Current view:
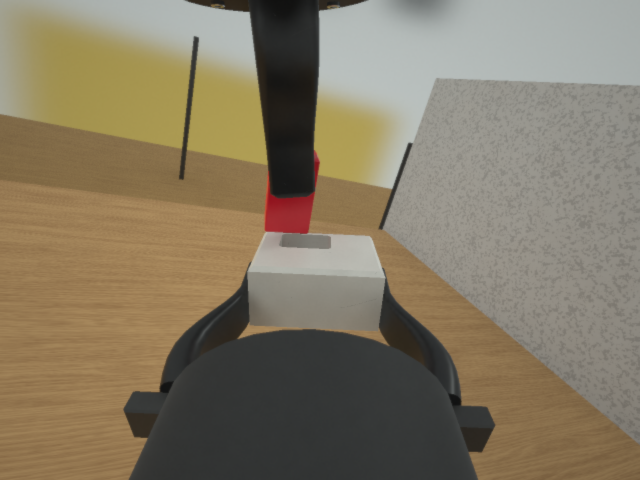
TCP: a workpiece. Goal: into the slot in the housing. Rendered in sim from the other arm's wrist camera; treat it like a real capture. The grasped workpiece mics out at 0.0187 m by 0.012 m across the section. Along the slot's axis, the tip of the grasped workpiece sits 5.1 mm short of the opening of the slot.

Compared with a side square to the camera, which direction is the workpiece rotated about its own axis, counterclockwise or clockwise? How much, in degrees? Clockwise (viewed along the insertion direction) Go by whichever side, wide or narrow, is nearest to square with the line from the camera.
counterclockwise, 7.1 degrees
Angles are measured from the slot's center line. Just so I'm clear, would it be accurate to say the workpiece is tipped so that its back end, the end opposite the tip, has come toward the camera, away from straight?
Yes
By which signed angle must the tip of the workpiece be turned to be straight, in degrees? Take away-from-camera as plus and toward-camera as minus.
-10.1°
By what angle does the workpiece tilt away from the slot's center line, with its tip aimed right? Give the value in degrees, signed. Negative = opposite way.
-6.0
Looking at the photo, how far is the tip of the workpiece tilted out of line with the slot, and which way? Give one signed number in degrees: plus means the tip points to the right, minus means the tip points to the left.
-6.0°
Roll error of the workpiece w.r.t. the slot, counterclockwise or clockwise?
counterclockwise
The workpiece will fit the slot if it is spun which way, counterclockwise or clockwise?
clockwise
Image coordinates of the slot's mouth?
(305, 240)
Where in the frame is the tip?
(285, 226)
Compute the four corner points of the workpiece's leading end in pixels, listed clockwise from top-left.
(265, 219), (303, 222), (306, 234), (266, 231)
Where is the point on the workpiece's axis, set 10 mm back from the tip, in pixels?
(288, 206)
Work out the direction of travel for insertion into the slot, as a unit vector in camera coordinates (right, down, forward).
[-0.04, 0.92, 0.38]
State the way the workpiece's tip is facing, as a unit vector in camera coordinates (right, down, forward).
[-0.16, 0.83, 0.53]
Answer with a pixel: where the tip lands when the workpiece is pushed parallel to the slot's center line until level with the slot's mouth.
(285, 237)
